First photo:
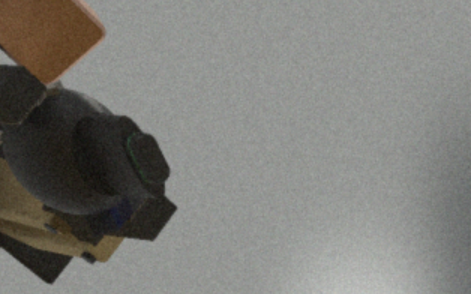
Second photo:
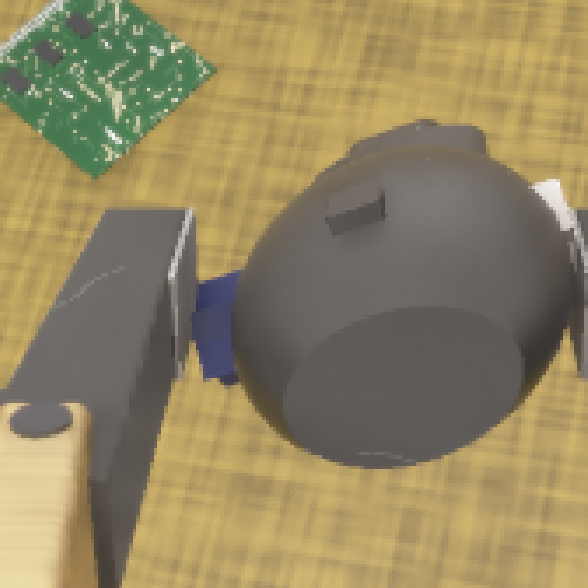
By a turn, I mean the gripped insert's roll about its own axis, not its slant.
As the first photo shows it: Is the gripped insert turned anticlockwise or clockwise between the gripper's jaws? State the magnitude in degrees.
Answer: Clockwise, 20°

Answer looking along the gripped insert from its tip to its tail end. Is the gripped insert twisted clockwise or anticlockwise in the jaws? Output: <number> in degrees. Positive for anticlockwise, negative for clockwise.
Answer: -20
